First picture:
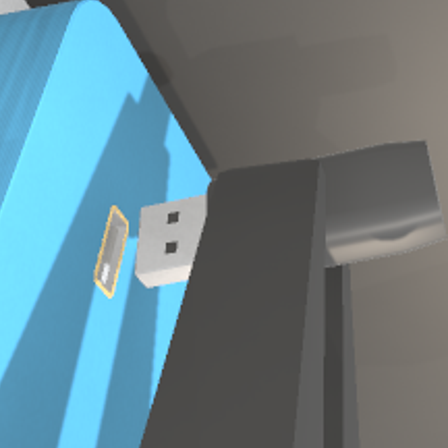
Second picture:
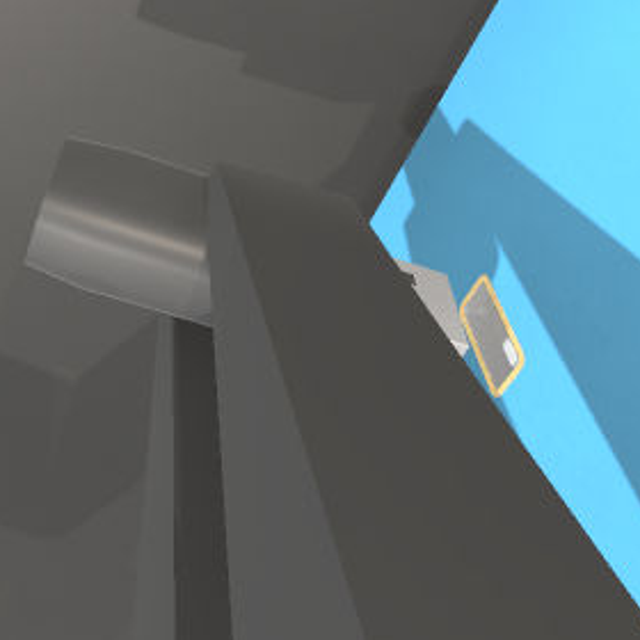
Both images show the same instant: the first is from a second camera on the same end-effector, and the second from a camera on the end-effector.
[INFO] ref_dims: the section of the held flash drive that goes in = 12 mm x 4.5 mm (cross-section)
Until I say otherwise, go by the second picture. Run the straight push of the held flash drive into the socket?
Not yet. Swing the held flash drive's rear end 4° down in the image and 5° towards the camera, pivoting on its tip. Then push it straight in.
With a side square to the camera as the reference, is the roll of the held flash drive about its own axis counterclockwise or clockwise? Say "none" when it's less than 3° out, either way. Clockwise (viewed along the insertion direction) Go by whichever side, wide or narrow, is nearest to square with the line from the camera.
clockwise
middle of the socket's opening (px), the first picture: (112, 250)
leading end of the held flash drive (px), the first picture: (143, 247)
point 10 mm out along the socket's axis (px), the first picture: (172, 244)
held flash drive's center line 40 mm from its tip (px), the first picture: (400, 195)
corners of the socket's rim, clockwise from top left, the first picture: (113, 208), (127, 225), (110, 294), (95, 278)
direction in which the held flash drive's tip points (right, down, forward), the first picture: [-0.96, 0.21, 0.16]
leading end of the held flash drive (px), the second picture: (449, 323)
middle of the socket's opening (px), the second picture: (489, 333)
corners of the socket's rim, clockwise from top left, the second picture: (483, 279), (521, 360), (496, 392), (462, 309)
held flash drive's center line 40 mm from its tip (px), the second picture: (96, 213)
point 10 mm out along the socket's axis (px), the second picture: (410, 314)
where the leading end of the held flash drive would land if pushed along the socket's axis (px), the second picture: (489, 333)
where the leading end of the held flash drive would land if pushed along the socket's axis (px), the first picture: (112, 250)
